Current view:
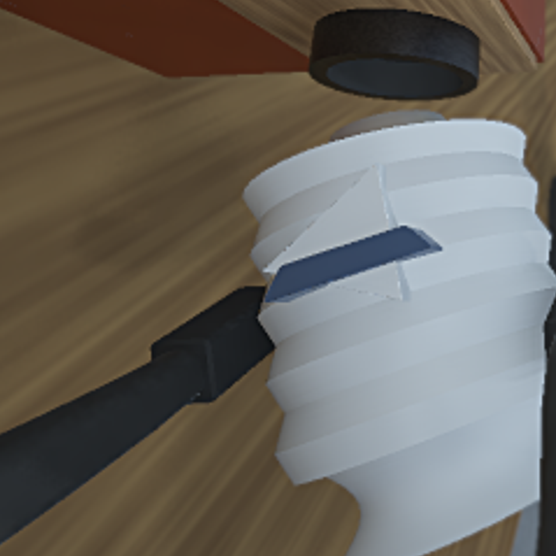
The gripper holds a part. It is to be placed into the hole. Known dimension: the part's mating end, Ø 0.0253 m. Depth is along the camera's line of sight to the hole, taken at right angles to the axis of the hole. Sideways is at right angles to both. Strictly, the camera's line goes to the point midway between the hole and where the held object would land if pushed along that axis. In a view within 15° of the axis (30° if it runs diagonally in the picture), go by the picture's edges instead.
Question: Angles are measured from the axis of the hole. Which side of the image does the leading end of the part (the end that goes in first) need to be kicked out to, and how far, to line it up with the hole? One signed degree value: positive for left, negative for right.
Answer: -14°

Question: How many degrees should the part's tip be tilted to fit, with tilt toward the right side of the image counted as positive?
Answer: 14°

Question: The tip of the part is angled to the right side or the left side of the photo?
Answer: It is angled to the left side.

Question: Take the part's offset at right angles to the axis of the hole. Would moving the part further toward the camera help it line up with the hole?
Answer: No

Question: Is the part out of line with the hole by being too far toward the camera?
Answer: Yes
